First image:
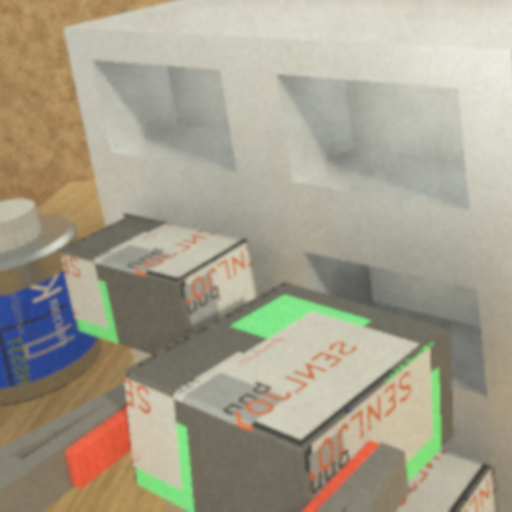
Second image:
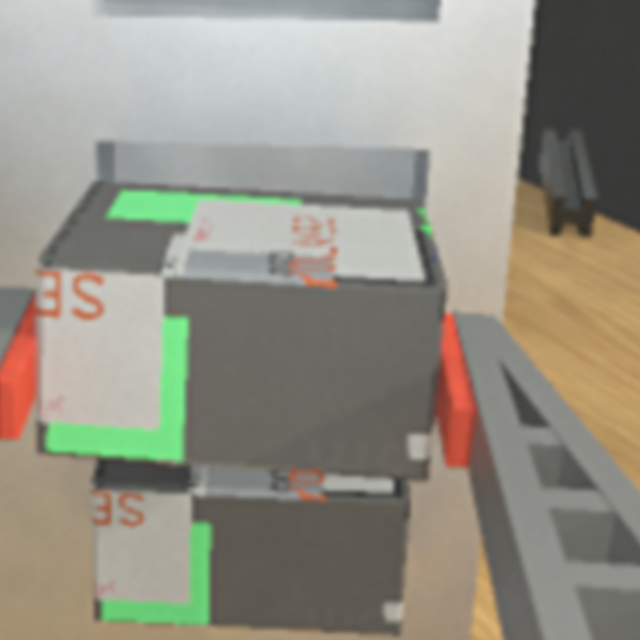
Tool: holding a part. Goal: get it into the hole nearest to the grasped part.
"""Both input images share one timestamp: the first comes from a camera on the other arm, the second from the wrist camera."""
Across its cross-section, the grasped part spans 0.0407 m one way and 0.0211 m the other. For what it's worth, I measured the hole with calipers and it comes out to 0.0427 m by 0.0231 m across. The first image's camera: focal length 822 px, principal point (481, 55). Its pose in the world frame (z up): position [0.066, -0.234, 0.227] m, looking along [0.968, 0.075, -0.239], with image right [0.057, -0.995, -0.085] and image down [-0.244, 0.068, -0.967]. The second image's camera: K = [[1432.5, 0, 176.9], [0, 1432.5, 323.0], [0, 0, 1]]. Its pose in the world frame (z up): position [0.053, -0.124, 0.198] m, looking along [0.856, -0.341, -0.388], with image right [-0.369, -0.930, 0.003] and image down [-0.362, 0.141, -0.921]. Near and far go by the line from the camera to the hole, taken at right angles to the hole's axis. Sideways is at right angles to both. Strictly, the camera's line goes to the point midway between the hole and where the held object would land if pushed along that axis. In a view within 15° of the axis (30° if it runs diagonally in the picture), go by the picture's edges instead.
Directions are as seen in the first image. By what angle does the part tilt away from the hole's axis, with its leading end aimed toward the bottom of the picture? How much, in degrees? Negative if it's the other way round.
4
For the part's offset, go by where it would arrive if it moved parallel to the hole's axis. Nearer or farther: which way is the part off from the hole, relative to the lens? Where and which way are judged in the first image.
Farther
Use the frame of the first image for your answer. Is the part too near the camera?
No
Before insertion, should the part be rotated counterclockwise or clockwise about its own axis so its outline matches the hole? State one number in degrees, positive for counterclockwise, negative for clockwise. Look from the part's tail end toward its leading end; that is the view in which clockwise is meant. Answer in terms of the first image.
1
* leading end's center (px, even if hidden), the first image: (366, 352)
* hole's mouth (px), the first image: (390, 320)
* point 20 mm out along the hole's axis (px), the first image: (327, 377)
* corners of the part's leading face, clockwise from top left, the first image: (289, 284), (449, 330), (452, 428), (295, 371)
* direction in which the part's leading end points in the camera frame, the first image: [0.51, -0.16, 0.85]
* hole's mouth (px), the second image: (259, 230)
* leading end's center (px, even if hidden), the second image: (252, 270)
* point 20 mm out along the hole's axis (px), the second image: (254, 286)
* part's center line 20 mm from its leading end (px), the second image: (244, 318)
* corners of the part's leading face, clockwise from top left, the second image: (100, 185), (415, 203), (401, 354), (97, 334)
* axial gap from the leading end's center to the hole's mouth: 8 mm
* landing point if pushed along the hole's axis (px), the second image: (254, 249)
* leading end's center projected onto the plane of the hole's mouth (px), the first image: (389, 331)
